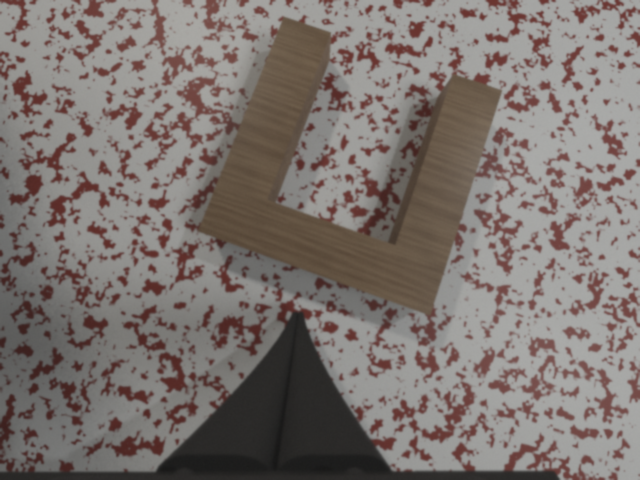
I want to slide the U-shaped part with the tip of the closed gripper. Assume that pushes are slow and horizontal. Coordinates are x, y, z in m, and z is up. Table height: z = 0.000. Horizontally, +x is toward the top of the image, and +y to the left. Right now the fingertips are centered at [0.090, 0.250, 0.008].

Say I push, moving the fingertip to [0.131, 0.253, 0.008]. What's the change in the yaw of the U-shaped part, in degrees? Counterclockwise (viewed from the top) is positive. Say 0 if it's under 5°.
-9
